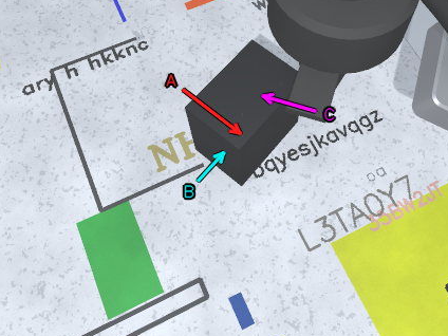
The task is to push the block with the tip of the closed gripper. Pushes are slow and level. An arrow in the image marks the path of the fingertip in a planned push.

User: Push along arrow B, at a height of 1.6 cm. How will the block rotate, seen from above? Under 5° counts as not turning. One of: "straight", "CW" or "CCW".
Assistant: straight
